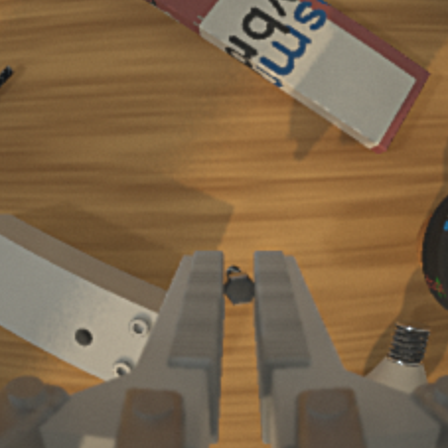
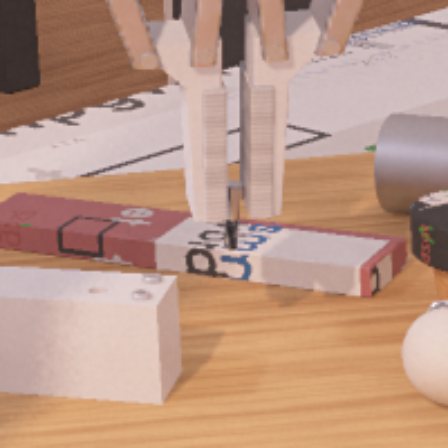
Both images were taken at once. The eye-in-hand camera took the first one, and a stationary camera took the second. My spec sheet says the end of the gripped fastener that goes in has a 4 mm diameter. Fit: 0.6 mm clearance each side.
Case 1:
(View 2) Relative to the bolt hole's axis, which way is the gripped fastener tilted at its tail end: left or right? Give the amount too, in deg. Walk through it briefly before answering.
Tip at x=230, y=248
10 mm back along its center line: x=232, y=214
If it were straight, that would be at x=228, y=214
The difference has a component of 3.4 px right
At about 3.62 px/mm, that's 3.4 / 3.62 = 0.9 mm
Its tail end leans asin(0.9 / 10) = 5° that way, so its tip points left
So: 5 deg right
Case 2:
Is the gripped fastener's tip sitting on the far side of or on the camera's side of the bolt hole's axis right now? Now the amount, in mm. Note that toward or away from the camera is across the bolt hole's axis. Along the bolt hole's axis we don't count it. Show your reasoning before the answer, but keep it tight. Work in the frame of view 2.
View 2: tip at x=230, y=248, bolt hole at x=98, y=290
View 1: tip at x=233, y=272, bolt hole at x=83, y=337
Let g be the gap along the axis, d the offset away from view 2's camera, and s the offset to the right in view 2
s ≈ 37.1 mm
In view 2 it looks 10.3 mm out along the axis: 0.94 g + 0.34 d - 0.01 s = 10.3
In view 1 it looks -37.8 mm out along the axis: 0.43 g - 0.69 d - 0.58 s = -37.8
Solving: g = 2.3 mm, d = 25.0 mm
So: 25.0 mm to the far side
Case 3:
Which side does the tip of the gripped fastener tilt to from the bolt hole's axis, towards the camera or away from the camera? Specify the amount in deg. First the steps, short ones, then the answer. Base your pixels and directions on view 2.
If it were straight, the gripped fastener would be seen about 71° from end-on
It's seen about 70° from end-on
Its tail end leans 71 - 70 = 1° towards the camera, so its tip points away from the camera
So: 1 deg away
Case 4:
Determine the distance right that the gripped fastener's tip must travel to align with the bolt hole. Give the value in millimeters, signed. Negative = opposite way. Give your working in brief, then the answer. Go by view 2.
Tip at x=230, y=248, bolt hole at x=98, y=290
Gap along the axis ≈ 2.4 mm
Pushed straight in, it lands at x=231, y=256
Its miss has a component of 134.9 px right
Scale that way ≈ 3.64 px/mm
Offset = 134.9 / 3.64 = 37.1 mm
So: -37.1
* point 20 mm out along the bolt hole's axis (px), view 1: x=56, y=360
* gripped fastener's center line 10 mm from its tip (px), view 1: x=237, y=281
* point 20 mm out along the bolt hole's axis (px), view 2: x=93, y=220
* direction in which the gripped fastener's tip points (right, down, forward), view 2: [-0.01, 0.98, 0.20]
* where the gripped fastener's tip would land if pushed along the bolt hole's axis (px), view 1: x=233, y=271
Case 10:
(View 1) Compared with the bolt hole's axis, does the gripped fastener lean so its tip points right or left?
left
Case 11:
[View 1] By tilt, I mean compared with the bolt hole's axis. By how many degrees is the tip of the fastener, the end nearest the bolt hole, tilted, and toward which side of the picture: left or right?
5° to the left
